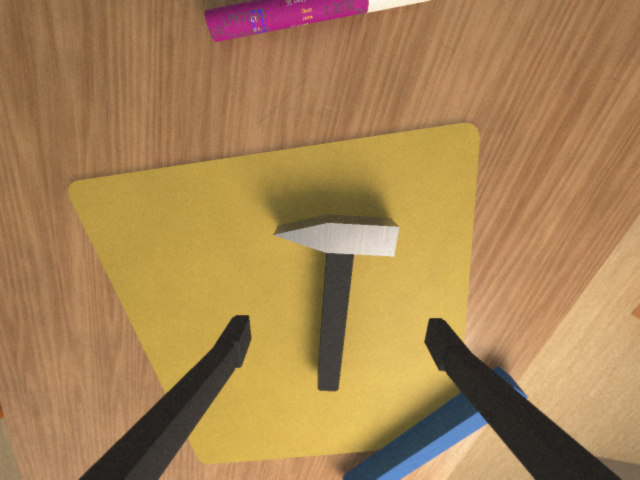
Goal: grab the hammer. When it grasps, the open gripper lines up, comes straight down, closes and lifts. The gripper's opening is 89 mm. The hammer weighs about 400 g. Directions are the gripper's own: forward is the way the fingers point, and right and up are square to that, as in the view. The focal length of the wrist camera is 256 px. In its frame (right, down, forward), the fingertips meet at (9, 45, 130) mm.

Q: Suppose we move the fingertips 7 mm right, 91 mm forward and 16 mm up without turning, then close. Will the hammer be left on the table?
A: Yes.

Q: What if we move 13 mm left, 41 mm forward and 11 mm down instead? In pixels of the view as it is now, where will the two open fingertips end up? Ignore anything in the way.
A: (248, 298) and (380, 300)

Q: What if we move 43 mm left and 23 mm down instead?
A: (175, 360) and (339, 363)

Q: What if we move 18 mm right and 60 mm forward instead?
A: (297, 272) and (420, 274)

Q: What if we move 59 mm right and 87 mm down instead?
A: (355, 440) and (497, 443)
